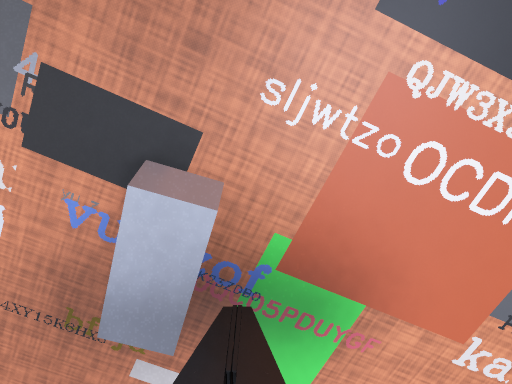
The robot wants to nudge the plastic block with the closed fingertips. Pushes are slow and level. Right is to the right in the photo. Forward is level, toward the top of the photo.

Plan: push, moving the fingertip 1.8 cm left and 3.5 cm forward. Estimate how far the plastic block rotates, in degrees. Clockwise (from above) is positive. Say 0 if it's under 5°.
-22

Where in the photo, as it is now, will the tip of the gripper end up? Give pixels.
(180, 228)

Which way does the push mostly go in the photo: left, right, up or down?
up

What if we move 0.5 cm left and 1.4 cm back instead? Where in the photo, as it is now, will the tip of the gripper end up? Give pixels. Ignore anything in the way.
(225, 345)

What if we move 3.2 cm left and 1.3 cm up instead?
(137, 339)
